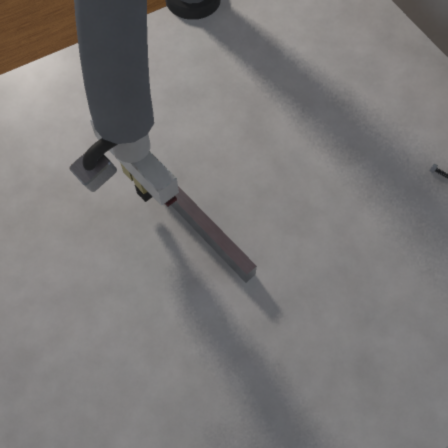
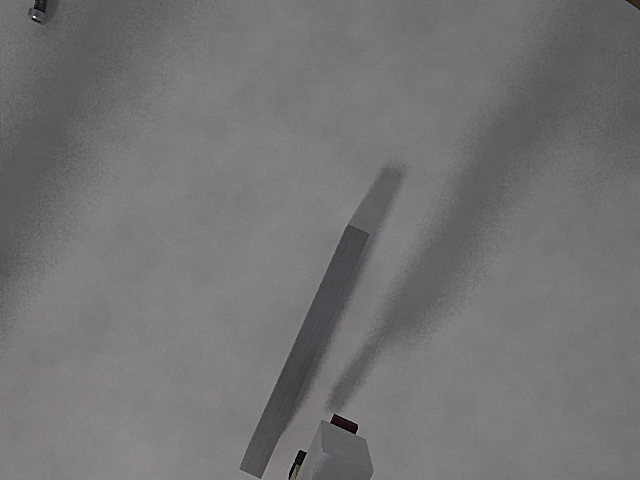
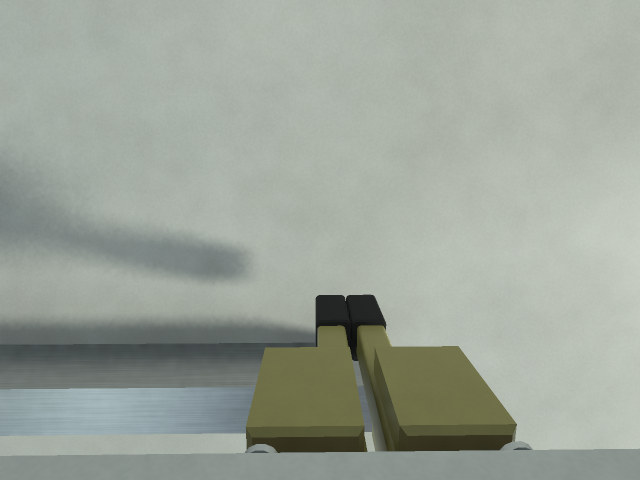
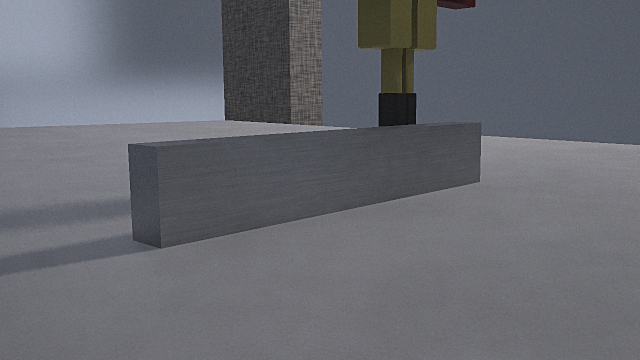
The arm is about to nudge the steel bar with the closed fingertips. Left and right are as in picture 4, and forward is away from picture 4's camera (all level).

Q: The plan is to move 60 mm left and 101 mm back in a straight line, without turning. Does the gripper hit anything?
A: Yes
